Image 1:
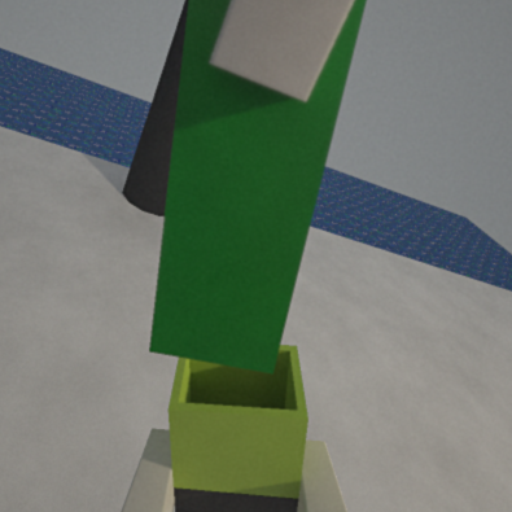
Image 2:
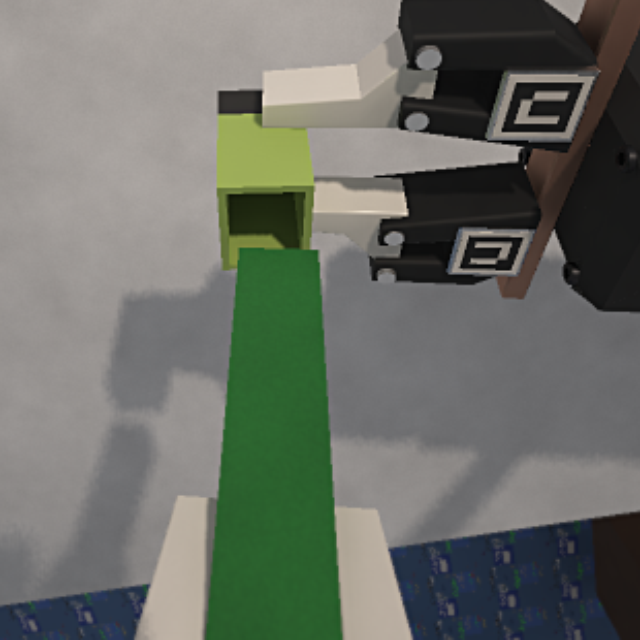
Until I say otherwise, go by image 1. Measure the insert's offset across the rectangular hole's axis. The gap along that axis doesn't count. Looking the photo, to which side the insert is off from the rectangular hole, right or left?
Left
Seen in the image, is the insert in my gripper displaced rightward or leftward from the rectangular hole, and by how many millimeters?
Leftward, 4.8 mm
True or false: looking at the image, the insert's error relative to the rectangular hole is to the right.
False
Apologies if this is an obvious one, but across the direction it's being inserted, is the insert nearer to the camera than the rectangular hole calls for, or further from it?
nearer
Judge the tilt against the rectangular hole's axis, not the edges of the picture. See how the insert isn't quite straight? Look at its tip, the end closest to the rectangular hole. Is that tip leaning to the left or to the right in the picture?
Left
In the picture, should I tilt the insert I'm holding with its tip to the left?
No
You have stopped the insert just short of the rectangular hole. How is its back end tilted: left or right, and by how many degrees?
Right, 9°
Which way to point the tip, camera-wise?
Away from the camera.
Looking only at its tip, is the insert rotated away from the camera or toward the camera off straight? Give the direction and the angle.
Toward the camera, 4°
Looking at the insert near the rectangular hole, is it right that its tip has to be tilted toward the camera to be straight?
No
